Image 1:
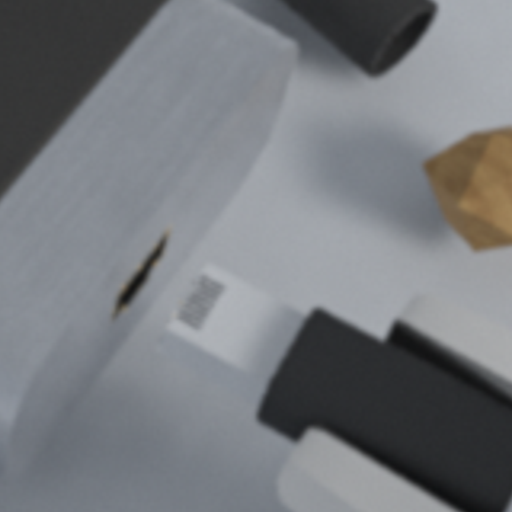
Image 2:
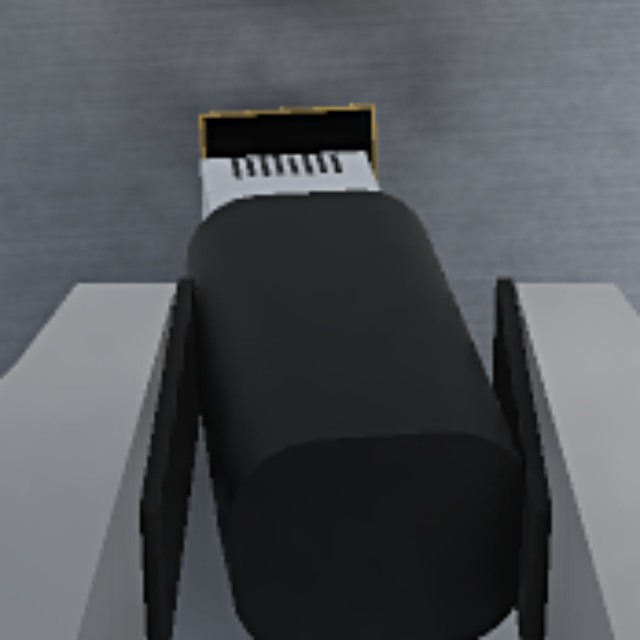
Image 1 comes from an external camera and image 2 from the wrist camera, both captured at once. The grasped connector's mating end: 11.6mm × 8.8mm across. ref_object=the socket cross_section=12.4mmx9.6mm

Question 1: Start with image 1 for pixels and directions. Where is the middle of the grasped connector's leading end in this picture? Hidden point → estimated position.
(181, 306)
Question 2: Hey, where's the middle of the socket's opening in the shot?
(140, 274)
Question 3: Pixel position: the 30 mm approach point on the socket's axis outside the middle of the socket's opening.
(338, 399)
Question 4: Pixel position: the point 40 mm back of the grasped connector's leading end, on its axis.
(462, 458)
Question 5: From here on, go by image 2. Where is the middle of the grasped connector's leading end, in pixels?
(283, 197)
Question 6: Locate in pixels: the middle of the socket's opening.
(289, 159)
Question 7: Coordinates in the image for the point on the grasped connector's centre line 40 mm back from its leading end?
(361, 479)
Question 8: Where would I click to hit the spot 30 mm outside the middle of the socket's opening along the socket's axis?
(305, 341)
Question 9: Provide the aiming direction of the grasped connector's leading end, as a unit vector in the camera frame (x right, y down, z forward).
[-0.13, -0.46, 0.88]
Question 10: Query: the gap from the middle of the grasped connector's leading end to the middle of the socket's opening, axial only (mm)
6.8 mm
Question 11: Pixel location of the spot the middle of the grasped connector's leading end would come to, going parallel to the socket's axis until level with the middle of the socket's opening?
(280, 162)
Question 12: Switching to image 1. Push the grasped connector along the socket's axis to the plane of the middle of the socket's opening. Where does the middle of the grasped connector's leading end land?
(137, 278)
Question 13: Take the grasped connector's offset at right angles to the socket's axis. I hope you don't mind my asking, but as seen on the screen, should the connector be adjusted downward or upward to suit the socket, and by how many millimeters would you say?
Upward, 0.7 mm
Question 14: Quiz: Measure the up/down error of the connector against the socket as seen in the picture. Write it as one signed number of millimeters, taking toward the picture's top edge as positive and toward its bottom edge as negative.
-0.7 mm
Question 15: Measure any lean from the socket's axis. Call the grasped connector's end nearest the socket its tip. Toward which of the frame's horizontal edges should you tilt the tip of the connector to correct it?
Toward the top edge
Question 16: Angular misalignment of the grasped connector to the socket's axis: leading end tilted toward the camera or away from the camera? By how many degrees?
Toward, 2°
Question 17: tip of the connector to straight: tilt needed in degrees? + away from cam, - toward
+2°
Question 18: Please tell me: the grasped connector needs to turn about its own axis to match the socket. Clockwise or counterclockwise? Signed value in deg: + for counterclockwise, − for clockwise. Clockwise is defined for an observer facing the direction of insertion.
2
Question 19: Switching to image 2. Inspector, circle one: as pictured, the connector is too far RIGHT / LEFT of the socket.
Left
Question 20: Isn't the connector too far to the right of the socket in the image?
No
